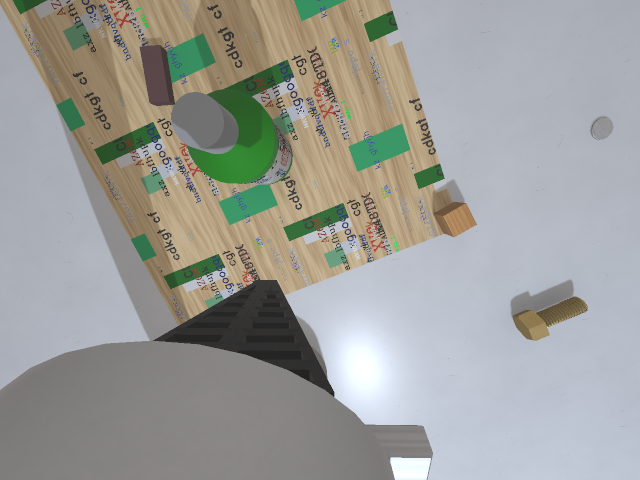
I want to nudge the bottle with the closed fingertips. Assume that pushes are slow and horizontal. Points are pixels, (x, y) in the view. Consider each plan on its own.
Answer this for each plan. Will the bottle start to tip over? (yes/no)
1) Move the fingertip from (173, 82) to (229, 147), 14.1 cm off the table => yes
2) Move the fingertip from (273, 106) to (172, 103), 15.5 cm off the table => yes
